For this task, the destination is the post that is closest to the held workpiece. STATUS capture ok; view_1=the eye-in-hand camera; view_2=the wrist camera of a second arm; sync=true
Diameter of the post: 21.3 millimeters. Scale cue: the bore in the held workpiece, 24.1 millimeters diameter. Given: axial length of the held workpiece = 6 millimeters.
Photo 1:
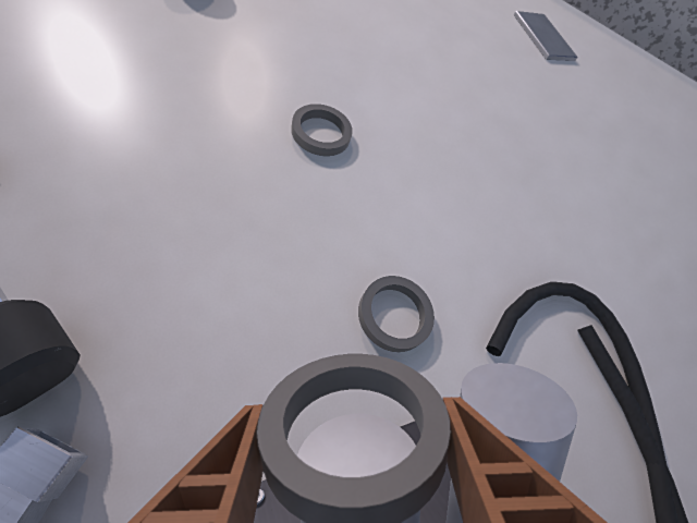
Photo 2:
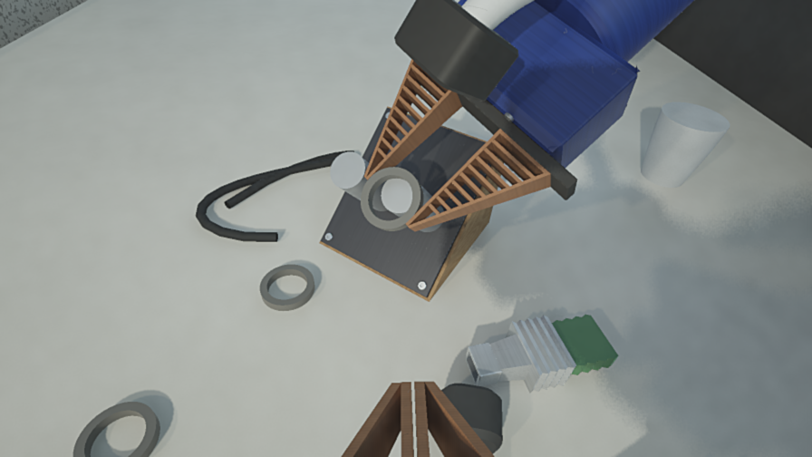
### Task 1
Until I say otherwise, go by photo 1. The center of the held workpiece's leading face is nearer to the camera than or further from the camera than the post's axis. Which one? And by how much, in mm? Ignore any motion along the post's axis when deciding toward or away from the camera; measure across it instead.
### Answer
5.0 mm further
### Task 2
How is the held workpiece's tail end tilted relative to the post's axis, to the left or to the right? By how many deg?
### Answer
0 degrees
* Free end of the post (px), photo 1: [358, 462]
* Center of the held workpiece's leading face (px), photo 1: [354, 437]
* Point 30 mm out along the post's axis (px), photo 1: [353, 307]
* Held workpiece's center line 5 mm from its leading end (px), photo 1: [353, 416]
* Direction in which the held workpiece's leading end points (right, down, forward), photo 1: [0.03, 0.92, 0.40]
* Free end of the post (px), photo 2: [400, 193]
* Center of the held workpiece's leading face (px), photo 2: [393, 200]
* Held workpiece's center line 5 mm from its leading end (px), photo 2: [390, 198]
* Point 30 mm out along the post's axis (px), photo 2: [378, 175]
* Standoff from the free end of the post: 0.2 mm
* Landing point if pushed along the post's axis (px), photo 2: [393, 200]
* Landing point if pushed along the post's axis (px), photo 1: [354, 438]
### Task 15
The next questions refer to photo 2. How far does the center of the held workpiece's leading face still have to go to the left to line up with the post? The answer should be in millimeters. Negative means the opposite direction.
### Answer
-3.5
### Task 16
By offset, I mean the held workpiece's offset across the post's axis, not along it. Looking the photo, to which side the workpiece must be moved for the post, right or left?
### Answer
Right
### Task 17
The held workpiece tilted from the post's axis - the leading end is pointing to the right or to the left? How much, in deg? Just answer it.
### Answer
0 degrees
